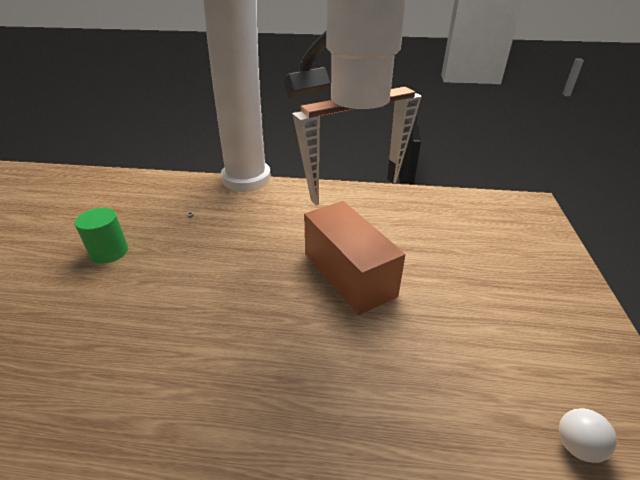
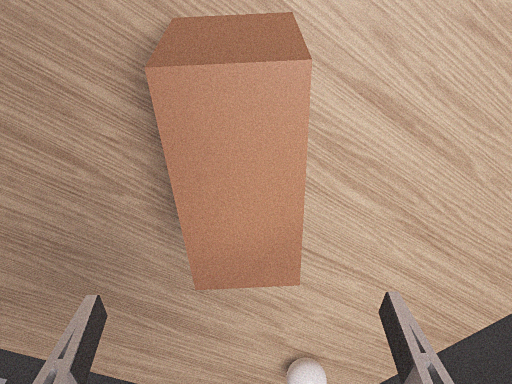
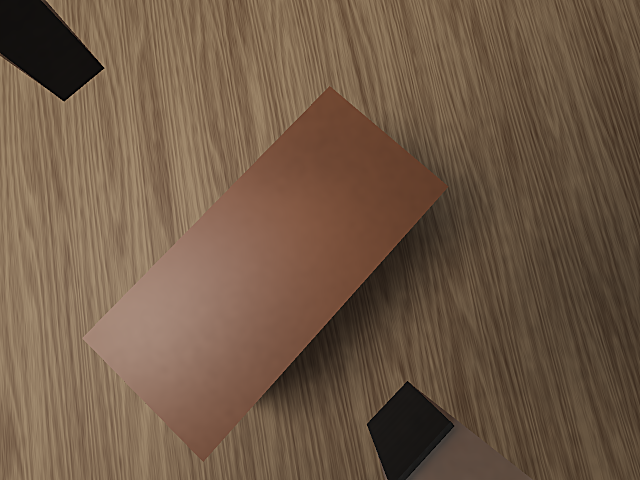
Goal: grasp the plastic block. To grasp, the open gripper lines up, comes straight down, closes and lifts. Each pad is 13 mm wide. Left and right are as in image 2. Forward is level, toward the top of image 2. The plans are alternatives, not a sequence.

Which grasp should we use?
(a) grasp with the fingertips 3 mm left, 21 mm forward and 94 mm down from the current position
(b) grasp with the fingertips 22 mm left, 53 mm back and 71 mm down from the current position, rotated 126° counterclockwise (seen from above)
(a)

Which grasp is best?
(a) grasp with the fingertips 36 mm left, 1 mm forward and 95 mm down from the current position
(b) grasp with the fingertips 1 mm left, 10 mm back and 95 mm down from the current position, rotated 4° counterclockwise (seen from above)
(b)

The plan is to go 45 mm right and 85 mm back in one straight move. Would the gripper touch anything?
No.

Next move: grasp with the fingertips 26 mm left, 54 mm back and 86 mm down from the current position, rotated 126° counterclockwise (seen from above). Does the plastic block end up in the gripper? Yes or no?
No

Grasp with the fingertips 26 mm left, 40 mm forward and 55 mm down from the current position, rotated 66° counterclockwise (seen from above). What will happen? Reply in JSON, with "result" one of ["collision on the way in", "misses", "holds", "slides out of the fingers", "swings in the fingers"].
{"result": "misses"}

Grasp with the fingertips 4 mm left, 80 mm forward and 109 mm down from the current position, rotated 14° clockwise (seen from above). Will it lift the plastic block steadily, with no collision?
No

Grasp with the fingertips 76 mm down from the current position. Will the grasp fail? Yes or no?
No

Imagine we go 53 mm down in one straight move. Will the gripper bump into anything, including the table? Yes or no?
No

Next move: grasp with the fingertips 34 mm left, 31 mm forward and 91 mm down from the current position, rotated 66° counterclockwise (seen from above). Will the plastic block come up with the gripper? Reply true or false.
false

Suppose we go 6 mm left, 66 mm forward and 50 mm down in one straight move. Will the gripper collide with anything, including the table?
No.

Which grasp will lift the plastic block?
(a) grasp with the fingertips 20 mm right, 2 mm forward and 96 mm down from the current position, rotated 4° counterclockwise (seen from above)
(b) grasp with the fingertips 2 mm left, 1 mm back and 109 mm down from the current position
(b)
